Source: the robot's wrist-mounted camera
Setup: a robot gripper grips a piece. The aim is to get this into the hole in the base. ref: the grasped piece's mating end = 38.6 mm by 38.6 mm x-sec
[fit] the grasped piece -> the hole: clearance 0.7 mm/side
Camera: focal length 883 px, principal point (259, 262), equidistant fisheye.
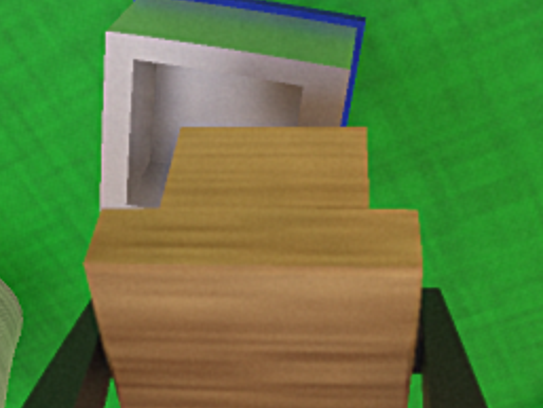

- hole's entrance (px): (209, 148)
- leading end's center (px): (276, 199)
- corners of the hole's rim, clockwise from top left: (133, 59), (303, 86), (280, 232), (126, 204)
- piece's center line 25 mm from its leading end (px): (268, 277)
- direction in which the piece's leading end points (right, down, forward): [0.07, -0.67, 0.74]
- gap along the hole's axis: 18.4 mm
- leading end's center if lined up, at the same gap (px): (193, 185)
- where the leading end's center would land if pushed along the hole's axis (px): (286, 161)
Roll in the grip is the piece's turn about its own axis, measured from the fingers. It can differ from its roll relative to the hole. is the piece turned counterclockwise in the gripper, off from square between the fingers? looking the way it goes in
no
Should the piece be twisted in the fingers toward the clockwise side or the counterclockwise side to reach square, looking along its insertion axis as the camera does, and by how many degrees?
the counterclockwise side, 2 degrees
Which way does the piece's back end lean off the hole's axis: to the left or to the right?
right
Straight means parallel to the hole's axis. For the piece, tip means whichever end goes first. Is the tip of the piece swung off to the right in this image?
No.
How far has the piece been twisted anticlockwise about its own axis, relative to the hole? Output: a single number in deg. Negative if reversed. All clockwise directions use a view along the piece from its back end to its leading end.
9
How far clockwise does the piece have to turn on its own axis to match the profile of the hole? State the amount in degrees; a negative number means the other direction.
9
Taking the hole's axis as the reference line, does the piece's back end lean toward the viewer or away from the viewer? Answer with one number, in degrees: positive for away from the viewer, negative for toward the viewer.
6
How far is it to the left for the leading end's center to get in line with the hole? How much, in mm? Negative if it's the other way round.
18.4
